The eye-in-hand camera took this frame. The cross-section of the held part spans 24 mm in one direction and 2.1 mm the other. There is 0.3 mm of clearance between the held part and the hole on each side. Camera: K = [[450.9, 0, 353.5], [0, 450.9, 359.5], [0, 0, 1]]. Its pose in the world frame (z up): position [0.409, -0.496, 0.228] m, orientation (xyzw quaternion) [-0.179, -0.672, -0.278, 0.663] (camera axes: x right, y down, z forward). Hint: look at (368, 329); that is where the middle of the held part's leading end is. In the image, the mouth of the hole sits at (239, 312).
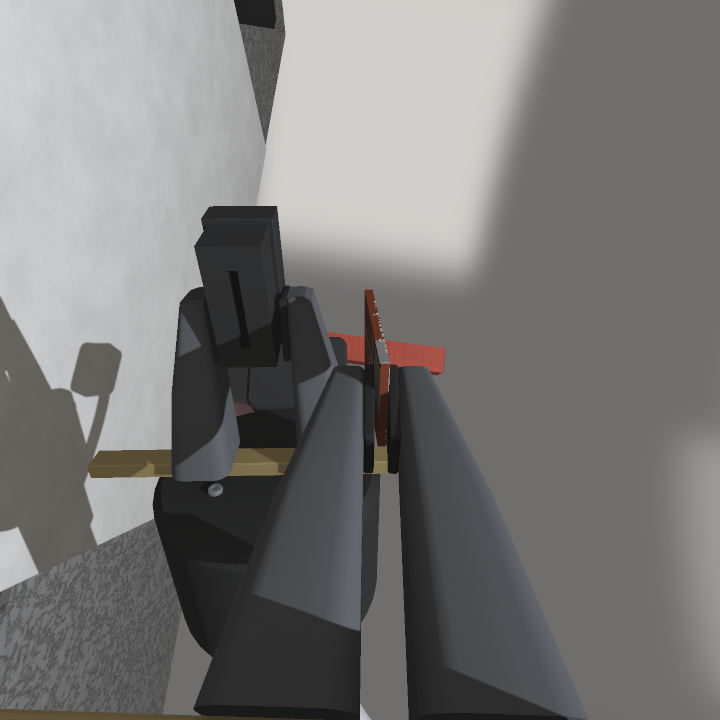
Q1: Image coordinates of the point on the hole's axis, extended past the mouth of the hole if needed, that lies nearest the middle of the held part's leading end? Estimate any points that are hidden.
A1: (237, 318)

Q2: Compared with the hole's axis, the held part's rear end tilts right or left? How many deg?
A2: 3° right

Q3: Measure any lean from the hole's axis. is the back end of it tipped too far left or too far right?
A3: right

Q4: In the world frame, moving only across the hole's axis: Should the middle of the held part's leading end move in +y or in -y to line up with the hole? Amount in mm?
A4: 0.5 mm +y

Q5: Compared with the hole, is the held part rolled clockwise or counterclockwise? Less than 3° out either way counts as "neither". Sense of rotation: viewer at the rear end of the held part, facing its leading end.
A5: neither

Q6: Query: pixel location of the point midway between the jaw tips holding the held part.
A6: (380, 383)

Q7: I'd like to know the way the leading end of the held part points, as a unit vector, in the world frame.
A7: [-0.99, 0.05, -0.13]

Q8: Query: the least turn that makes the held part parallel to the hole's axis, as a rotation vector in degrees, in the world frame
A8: [0, 3, 3]

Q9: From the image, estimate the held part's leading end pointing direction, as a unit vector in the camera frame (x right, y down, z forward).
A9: [-0.08, -0.58, 0.81]

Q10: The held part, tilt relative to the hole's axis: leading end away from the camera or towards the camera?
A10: away
